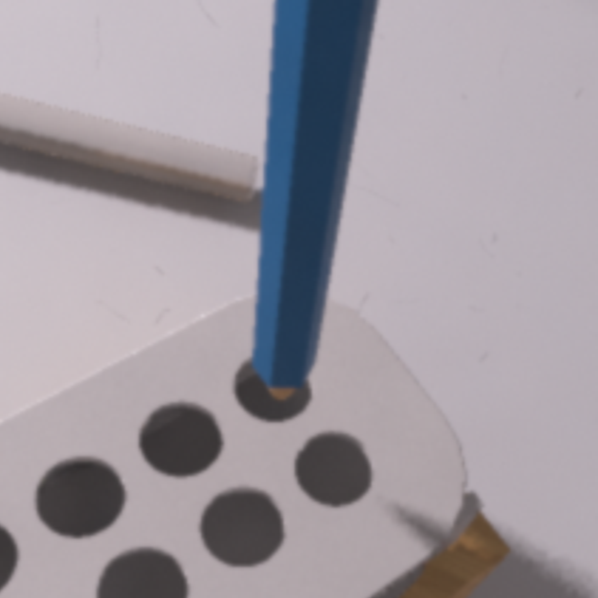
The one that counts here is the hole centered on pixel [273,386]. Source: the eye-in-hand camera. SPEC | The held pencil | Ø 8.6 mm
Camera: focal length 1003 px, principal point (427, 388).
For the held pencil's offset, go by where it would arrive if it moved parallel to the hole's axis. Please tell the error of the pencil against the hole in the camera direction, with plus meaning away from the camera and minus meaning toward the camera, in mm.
-7.9 mm
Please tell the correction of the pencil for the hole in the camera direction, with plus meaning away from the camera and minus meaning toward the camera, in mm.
+7.9 mm
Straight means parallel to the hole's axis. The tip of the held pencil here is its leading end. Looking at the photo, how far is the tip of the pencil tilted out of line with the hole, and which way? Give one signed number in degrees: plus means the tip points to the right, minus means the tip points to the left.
1.9°
